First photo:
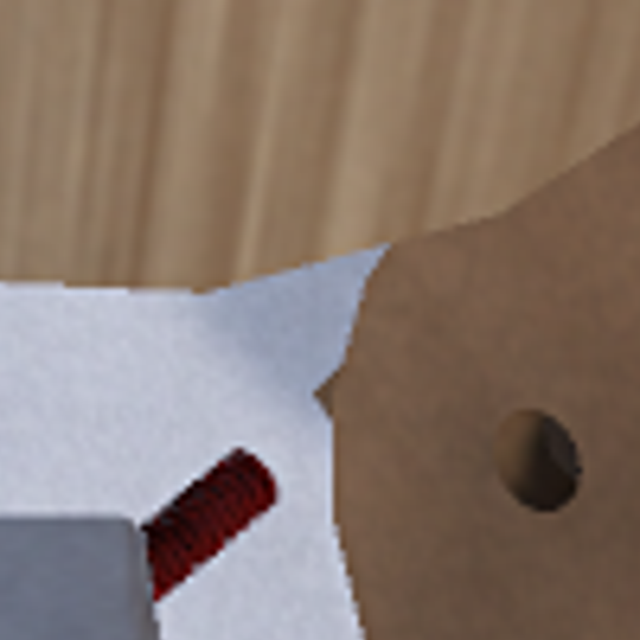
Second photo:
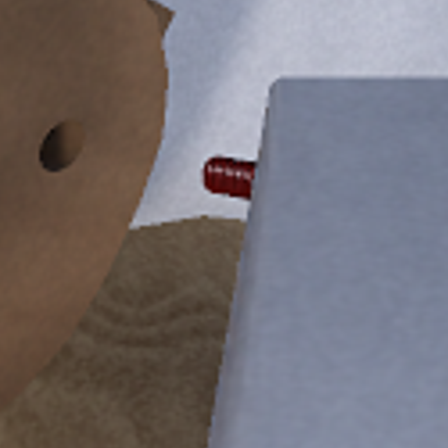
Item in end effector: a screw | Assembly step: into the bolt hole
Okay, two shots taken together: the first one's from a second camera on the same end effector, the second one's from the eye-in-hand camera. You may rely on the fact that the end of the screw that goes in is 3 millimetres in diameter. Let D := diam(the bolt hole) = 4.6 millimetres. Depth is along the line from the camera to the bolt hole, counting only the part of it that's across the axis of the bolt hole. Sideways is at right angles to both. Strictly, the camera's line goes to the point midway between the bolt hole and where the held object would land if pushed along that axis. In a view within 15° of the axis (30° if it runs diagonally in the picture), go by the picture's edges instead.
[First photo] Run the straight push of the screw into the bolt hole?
Not yet. Swing the screw's tail end 14 degrees toward the top of the picture and 15 degrees toward the viewer, pivoting on its leading end. Move the screw 4.2 mm toward the bottom of the picture and 4.6 mm toward the viewer. Then slide it straight in.
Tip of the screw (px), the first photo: [255, 476]
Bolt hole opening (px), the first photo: [536, 460]
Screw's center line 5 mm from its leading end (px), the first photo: [171, 546]
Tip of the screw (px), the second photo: [215, 174]
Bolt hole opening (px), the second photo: [62, 145]
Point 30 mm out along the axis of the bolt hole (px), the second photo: [338, 334]
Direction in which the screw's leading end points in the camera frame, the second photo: [-0.73, -0.12, 0.67]
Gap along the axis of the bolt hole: 10.8 mm
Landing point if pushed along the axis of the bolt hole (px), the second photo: [123, 114]
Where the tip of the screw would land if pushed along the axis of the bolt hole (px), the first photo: [422, 403]
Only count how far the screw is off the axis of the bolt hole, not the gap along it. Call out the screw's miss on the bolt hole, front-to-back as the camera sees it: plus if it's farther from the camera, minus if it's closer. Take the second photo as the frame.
+4.0 mm
